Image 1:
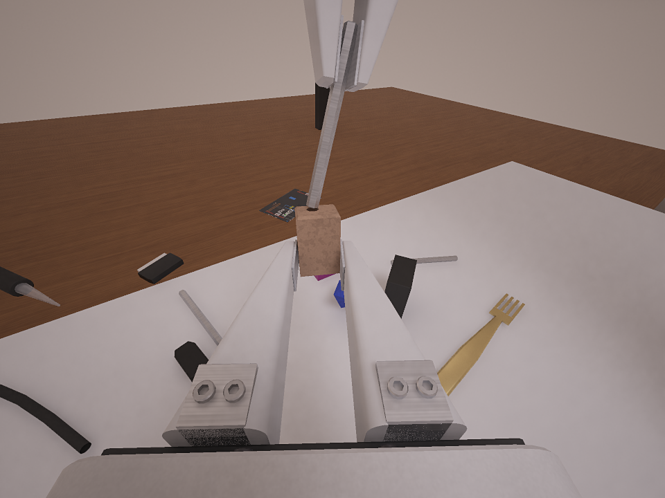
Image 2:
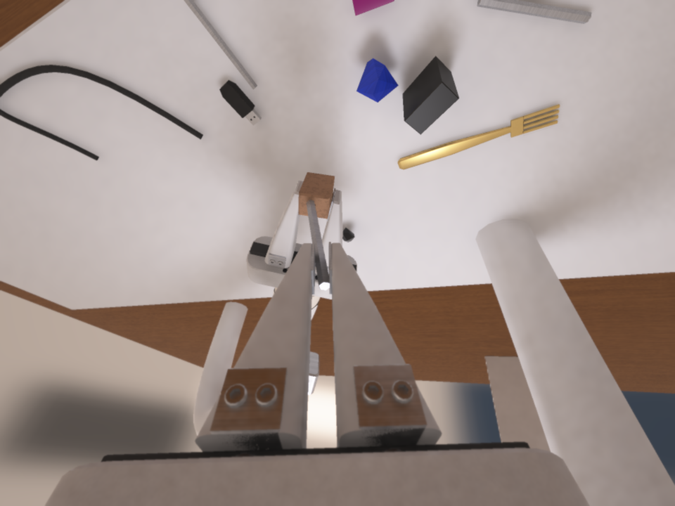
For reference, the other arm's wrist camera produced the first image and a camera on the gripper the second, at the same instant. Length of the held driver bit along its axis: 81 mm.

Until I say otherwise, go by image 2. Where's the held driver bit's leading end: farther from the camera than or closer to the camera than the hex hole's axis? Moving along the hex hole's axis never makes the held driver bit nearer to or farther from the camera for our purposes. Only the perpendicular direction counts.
Closer

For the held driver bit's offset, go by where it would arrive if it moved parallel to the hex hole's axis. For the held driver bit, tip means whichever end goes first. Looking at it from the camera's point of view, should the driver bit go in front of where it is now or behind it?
behind

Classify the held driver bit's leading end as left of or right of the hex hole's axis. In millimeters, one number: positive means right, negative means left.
0

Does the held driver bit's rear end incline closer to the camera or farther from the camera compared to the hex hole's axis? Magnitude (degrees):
Closer, 6°

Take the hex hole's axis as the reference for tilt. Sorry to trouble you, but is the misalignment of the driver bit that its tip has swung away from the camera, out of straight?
Yes

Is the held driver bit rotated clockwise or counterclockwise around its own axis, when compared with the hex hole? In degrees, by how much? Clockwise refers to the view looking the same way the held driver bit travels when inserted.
Hard to tell from this view: probably between 24° clockwise and 7° counterclockwise. I'd look again from closer, or from another side.

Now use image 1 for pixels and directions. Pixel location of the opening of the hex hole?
(312, 209)

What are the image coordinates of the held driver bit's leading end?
(311, 207)

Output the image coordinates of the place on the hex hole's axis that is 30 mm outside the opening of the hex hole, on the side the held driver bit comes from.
(309, 149)

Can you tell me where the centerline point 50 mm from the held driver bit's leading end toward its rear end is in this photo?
(334, 104)

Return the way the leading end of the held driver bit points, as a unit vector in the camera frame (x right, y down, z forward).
[-0.23, 0.90, 0.38]

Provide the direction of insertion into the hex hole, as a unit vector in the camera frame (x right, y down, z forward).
[0.02, 0.89, 0.46]

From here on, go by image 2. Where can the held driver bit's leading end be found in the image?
(310, 203)

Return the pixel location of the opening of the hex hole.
(310, 204)

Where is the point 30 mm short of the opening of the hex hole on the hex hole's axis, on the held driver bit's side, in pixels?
(302, 229)

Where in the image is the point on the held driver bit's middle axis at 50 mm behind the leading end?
(318, 247)

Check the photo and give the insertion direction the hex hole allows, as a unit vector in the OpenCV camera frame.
[0.11, -0.66, 0.74]

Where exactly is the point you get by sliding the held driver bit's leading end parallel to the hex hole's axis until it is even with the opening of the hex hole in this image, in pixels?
(310, 202)

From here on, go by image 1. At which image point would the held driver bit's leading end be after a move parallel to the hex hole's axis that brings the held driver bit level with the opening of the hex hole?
(312, 208)
